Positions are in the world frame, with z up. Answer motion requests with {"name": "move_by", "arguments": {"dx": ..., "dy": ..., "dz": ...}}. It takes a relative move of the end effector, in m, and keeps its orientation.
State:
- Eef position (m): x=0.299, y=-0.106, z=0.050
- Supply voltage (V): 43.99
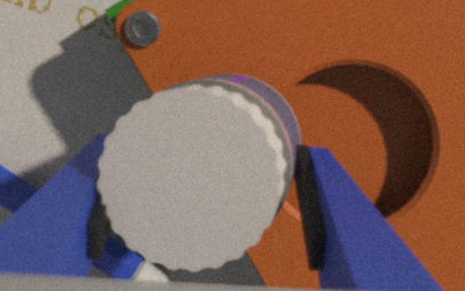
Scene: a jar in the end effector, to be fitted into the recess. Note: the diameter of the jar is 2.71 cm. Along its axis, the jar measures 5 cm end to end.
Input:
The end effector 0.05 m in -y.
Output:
{"name": "move_by", "arguments": {"dx": 0.000, "dy": -0.050, "dz": 0.000}}
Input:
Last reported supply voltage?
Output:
43.99 V
